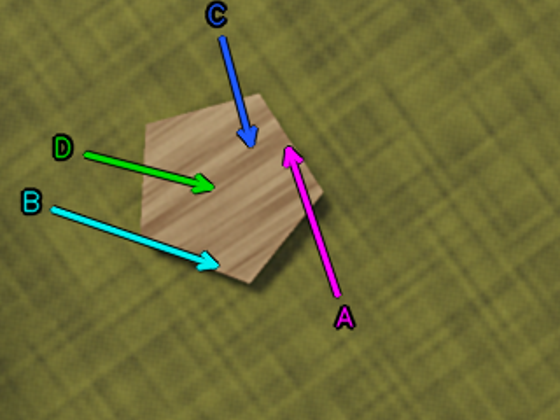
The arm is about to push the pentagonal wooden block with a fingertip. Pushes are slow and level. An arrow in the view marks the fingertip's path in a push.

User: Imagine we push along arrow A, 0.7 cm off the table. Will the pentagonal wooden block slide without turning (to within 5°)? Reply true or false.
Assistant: false
